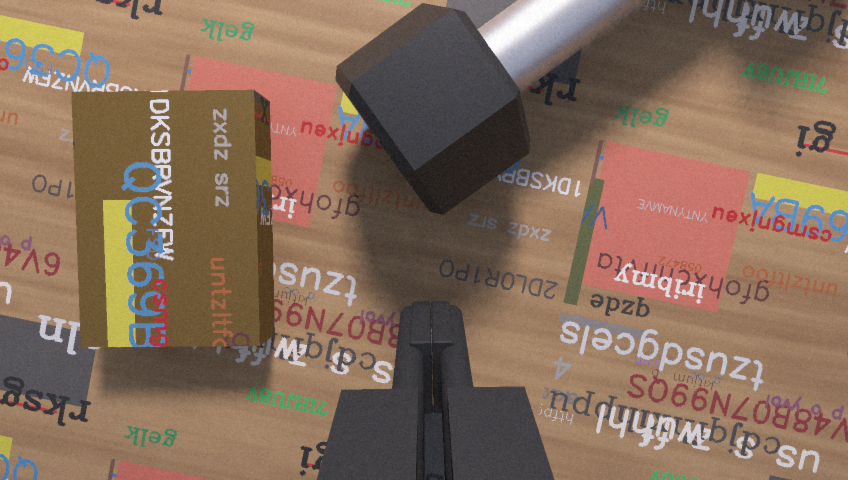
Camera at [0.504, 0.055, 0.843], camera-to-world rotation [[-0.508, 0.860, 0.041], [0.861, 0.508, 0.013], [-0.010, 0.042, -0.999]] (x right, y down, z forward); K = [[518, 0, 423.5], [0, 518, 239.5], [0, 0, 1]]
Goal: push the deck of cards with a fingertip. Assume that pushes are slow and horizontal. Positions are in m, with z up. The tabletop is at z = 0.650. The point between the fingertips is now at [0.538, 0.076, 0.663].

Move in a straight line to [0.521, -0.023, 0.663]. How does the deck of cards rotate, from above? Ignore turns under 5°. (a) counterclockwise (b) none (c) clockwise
a
